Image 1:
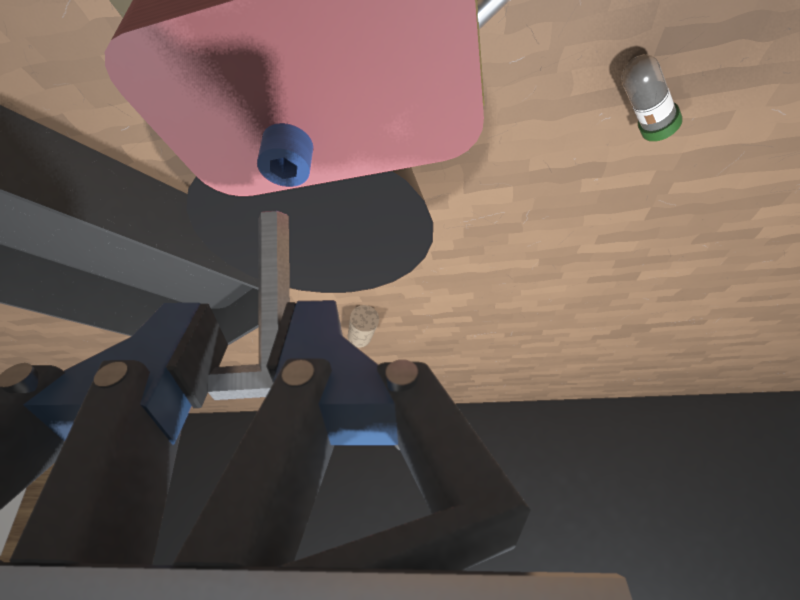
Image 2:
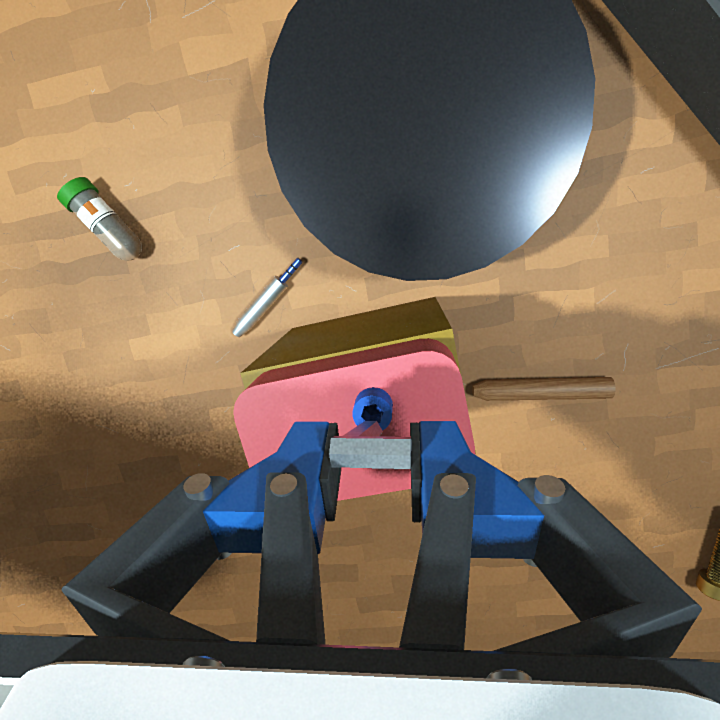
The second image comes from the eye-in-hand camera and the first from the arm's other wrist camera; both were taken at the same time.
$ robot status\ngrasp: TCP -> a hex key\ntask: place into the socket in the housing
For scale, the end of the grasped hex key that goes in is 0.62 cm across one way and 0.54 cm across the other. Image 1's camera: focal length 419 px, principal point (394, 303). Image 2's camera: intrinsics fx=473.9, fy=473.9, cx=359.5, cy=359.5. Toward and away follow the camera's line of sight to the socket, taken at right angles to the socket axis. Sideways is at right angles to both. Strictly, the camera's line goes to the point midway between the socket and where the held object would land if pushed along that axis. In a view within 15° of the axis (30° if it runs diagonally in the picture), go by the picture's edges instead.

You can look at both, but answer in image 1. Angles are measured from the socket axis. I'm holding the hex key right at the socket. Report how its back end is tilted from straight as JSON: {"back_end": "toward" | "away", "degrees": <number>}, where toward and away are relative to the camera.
{"back_end": "away", "degrees": 14}
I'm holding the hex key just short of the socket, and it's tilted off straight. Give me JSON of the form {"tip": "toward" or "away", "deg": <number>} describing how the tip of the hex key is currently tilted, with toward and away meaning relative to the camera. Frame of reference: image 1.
{"tip": "toward", "deg": 14}
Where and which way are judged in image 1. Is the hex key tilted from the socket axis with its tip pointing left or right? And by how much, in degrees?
10° left
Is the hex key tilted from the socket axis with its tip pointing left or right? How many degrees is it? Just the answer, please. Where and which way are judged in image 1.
10° left
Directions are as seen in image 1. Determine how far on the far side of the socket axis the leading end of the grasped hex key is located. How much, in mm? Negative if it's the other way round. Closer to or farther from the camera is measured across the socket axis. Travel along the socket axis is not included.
0.5
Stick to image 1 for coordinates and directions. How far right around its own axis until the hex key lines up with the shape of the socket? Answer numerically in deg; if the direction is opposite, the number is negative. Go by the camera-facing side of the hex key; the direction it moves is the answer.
-11
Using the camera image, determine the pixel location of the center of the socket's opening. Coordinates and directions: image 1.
(283, 168)
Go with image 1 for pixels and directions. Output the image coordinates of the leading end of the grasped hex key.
(273, 215)
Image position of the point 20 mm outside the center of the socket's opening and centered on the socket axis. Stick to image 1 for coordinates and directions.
(269, 244)
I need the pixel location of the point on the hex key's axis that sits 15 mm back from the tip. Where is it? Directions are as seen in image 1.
(274, 287)
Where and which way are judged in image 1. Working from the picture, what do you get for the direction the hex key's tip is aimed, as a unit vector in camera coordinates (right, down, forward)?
[-0.06, -0.98, 0.19]
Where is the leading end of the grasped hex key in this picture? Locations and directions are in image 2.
(371, 431)
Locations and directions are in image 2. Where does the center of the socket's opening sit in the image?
(372, 414)
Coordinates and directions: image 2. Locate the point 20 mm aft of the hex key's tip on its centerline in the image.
(359, 442)
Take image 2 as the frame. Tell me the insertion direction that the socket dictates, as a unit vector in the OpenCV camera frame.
[0.09, -0.26, 0.96]
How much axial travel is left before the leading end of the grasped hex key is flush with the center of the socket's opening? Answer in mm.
12.6 mm
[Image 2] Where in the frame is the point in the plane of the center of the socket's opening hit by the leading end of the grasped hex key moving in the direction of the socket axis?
(373, 413)
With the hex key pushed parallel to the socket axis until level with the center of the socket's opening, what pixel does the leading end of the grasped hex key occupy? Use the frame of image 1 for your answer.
(281, 169)
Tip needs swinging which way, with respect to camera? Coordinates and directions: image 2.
Toward the camera.
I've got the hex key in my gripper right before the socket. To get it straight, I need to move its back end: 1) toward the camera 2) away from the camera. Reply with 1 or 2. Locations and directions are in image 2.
2
